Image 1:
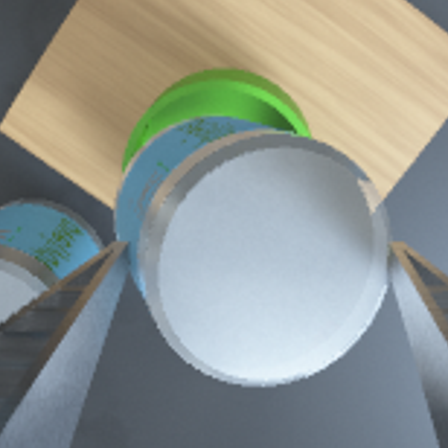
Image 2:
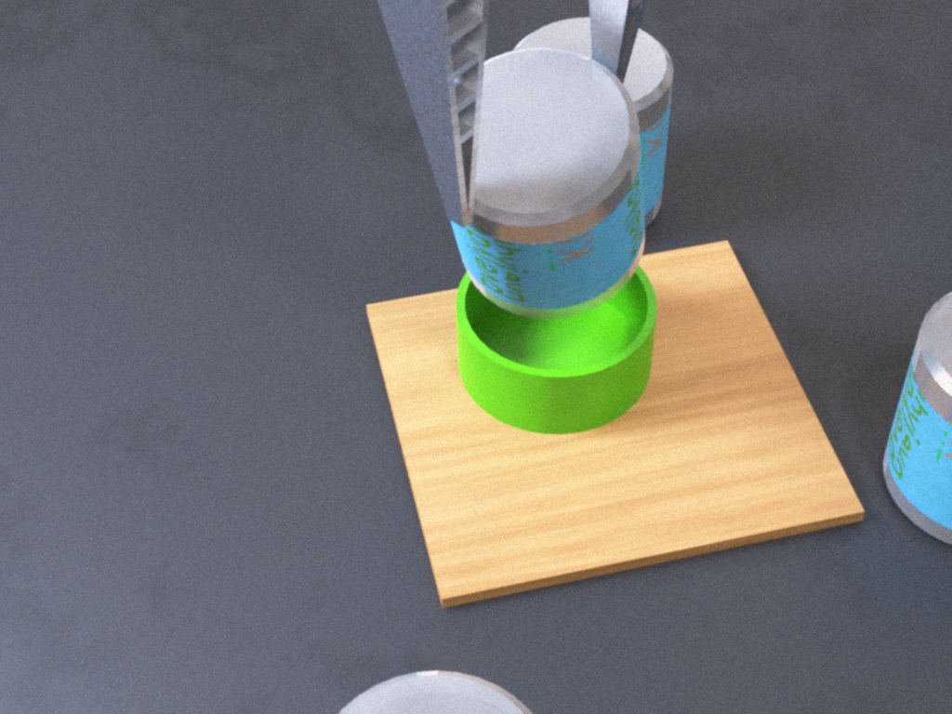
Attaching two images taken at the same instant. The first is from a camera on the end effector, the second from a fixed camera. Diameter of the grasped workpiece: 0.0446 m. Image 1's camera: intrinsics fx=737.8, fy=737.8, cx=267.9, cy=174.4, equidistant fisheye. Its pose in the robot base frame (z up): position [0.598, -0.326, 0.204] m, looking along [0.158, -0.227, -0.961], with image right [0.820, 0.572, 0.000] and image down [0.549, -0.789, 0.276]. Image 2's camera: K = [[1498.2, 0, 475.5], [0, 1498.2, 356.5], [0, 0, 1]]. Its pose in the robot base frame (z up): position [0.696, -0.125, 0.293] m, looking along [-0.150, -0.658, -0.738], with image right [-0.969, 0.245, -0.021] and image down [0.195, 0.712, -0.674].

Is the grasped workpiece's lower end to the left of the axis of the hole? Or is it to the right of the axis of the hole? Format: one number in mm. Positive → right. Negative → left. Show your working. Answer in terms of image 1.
Leading end at [209, 211], hole at [219, 178]
Gap along the axis ≈ 19.2 mm
Pushed straight in, it lands at [215, 187]
Its miss has a component of 2.0 px left
Scale that way ≈ 3.95 px/mm
Offset = 2.0 / 3.95 = 0.5 mm
=> -0.5
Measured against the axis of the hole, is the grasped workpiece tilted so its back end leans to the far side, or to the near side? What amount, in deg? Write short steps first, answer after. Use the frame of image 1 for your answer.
Leading end at [209, 211]
30 mm back along its center line: [246, 242]
If it were straight, that would be at [198, 263]
The difference has a component of 27.6 px to the near side
At about 4.85 px/mm, that's 27.6 / 4.85 = 5.7 mm
Its back end leans asin(5.7 / 30) = 11° that way, so its leading end points to the far side
=> near side, 11 degrees
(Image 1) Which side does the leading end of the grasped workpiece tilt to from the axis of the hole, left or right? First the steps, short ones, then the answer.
Leading end at [209, 211]
30 mm back along its center line: [246, 242]
If it were straight, that would be at [198, 263]
The difference has a component of 42.9 px right
At about 5.26 px/mm, that's 42.9 / 5.26 = 8.2 mm
Its back end leans asin(8.2 / 30) = 16° that way, so its leading end points left
=> left
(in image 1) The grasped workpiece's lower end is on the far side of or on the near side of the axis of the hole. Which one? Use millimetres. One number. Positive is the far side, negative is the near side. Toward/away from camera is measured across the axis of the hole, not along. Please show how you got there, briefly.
Image 1: leading end at [209, 211], hole at [219, 178]
Image 2: leading end at [552, 239], hole at [556, 302]
Let g be the gap along the axis, d the offset away from image 1's camera, and s the offset to the right in image 1
s ≈ -0.5 mm
In image 1 it looks 8.0 mm out along the axis: 0.29 g + 0.96 d = 8.0
In image 2 it looks 15.1 mm out along the axis: 0.7 g + 0.56 d - 0.45 s = 15.1
Solving: g = 19.2 mm, d = 2.5 mm
=> 2.5
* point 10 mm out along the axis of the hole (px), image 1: [217, 190]
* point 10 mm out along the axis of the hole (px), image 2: [556, 273]
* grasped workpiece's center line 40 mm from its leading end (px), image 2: [537, 151]
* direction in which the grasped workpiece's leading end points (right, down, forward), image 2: [0.13, 0.40, 0.91]
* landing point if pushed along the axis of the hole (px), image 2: [551, 295]
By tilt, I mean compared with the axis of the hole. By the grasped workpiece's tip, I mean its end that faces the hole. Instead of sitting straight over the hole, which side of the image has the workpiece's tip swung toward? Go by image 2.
Right
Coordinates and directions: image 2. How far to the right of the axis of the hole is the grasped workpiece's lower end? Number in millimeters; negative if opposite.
-1.2
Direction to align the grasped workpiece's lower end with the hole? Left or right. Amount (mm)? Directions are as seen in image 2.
right, 1.2 mm
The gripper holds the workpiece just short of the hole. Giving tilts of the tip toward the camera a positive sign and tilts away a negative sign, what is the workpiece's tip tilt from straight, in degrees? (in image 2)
-19°
